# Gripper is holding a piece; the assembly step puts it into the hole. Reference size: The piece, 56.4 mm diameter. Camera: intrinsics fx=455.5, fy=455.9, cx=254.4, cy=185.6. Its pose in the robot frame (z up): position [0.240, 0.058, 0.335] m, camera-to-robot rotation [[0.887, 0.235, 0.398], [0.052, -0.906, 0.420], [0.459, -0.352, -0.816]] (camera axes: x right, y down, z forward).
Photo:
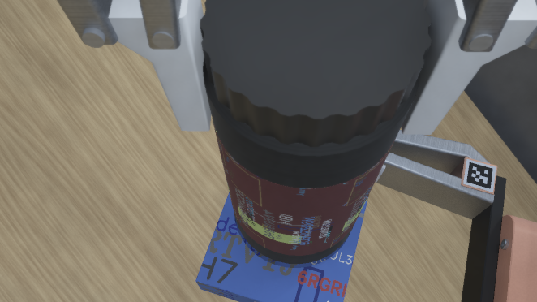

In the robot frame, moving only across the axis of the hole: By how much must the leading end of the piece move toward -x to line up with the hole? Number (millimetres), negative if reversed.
0.0
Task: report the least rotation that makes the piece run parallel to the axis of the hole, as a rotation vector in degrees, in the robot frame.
[-1, 1, 0]
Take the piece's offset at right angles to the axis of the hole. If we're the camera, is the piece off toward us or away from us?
toward us
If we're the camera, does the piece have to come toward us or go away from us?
away from us
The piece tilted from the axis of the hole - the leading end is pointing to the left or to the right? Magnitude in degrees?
0°
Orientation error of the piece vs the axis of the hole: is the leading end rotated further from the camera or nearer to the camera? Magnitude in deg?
Further, 1°
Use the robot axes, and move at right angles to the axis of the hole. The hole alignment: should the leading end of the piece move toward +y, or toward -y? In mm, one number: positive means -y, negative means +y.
-2.7
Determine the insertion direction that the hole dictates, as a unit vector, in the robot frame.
[0.49, 0.00, -0.87]
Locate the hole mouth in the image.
(293, 209)
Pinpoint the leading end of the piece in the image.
(294, 205)
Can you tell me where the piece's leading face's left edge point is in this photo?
(239, 198)
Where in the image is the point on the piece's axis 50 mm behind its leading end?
(299, 155)
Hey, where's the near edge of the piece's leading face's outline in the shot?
(287, 260)
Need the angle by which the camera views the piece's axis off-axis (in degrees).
22°
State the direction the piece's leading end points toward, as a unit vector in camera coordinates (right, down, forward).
[0.04, 0.41, 0.91]
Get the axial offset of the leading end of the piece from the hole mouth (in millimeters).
11.3 mm
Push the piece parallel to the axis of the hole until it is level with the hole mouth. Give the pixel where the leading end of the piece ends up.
(293, 214)
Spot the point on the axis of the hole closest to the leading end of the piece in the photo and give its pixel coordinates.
(294, 200)
